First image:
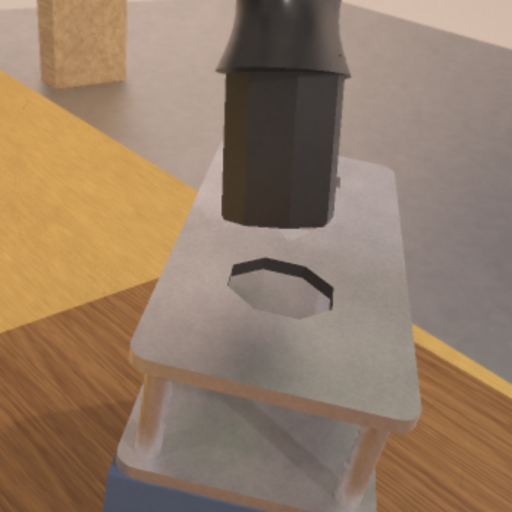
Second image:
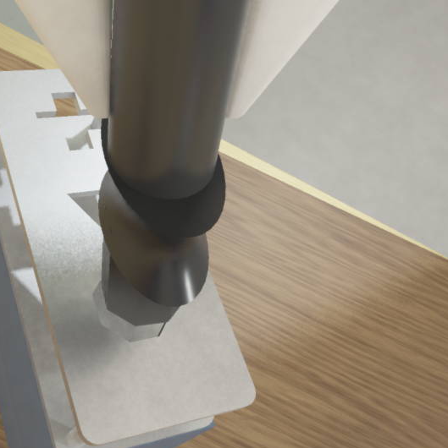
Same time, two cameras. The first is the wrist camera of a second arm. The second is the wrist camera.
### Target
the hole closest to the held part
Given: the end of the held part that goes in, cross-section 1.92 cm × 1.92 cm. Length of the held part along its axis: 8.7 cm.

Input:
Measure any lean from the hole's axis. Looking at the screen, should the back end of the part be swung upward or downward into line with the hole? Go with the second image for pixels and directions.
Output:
downward

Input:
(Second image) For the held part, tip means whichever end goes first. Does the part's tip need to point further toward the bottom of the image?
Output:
No

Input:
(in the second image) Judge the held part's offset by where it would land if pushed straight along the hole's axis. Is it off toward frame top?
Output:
No

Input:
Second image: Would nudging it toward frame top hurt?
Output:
No

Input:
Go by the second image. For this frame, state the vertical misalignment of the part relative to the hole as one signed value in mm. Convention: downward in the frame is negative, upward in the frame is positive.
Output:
-4.0 mm

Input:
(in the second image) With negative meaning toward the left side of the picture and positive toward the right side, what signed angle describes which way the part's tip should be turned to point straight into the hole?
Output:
-15°

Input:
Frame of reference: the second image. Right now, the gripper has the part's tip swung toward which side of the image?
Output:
Right

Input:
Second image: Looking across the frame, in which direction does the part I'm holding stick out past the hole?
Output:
To the left.

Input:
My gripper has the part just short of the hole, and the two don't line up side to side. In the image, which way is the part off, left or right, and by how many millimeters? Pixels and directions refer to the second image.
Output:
Left, 2.9 mm

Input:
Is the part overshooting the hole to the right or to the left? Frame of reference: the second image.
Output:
left
